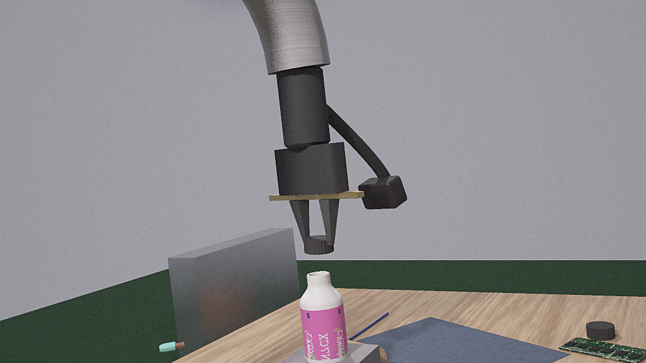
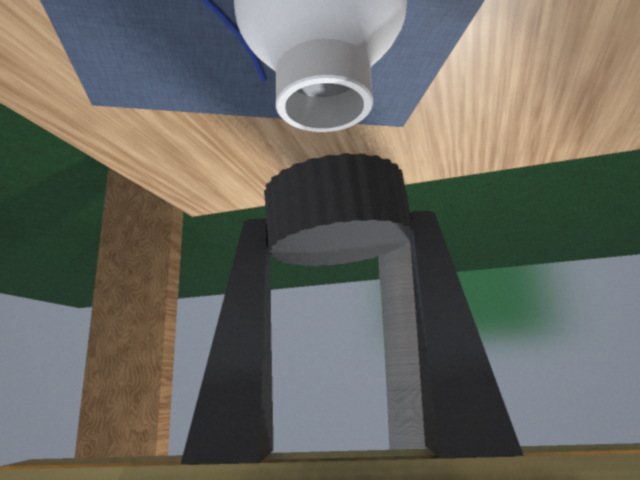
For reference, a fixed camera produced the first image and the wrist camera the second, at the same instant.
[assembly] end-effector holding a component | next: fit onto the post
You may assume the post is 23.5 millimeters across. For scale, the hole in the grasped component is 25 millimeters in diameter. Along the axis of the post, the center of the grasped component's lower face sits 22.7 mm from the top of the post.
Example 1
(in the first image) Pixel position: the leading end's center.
[319, 251]
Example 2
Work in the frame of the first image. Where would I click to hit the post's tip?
[318, 273]
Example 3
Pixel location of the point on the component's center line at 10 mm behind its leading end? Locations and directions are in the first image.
[318, 241]
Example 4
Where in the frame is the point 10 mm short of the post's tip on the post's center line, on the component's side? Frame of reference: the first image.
[317, 264]
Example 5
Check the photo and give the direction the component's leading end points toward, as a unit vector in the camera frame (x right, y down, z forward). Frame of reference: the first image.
[0.05, 0.99, 0.12]
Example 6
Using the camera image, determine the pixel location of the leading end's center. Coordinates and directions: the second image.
[333, 187]
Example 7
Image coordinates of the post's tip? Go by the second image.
[324, 107]
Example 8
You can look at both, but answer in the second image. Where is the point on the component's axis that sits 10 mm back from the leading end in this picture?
[339, 229]
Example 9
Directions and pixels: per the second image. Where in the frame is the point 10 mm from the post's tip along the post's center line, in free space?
[325, 144]
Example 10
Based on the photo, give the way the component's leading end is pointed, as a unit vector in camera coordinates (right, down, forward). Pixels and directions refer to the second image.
[-0.12, -0.95, 0.30]
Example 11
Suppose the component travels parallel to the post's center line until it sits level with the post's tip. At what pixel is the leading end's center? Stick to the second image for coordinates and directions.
[329, 98]
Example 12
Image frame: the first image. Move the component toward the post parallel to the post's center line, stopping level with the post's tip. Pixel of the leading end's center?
[321, 273]
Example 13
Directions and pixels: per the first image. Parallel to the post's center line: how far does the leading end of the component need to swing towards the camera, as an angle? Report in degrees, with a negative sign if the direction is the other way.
3.8
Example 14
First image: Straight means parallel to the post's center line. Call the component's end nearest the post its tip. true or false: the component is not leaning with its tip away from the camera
false
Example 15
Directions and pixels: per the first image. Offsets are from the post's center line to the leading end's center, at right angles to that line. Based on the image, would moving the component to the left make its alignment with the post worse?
No
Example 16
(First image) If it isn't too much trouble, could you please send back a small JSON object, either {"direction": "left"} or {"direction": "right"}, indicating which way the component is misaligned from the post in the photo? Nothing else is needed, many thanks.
{"direction": "right"}
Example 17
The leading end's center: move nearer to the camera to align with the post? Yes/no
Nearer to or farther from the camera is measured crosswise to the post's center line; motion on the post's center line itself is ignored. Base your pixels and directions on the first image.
yes
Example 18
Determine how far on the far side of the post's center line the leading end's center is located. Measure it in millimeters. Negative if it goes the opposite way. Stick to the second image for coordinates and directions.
-3.7
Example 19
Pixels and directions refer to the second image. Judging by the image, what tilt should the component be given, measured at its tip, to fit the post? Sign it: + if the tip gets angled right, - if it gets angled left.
5.1°
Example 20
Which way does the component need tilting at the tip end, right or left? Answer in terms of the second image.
Right
